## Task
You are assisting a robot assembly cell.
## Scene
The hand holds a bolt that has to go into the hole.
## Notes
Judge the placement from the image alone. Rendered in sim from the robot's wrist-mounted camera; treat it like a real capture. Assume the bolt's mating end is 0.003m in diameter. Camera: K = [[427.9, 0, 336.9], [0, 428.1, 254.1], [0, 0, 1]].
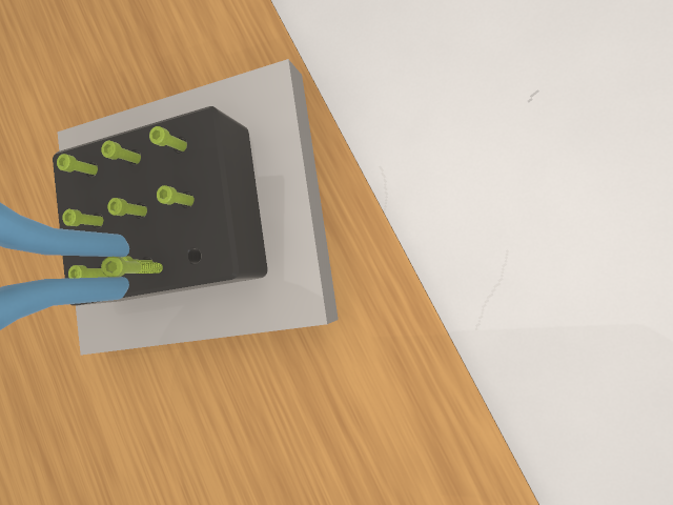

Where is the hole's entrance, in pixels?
(193, 255)
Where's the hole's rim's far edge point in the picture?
(187, 255)
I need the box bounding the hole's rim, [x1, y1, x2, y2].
[187, 248, 200, 263]
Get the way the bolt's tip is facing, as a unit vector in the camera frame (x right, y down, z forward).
[-0.03, 0.04, 1.00]
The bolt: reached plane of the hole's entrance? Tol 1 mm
yes
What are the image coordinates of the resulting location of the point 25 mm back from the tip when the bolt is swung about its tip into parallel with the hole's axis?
(80, 268)
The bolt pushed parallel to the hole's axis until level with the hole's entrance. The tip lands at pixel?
(158, 267)
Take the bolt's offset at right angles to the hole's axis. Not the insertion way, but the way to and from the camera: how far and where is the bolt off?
11.3 mm too far from the camera
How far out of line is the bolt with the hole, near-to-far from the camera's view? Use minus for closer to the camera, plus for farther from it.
+11.3 mm
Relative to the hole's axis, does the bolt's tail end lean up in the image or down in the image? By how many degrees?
up, 1.0°
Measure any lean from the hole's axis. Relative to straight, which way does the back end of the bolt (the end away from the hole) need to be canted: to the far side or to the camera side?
Far side
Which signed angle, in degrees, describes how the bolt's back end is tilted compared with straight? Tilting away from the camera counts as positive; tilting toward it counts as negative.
-18.3°
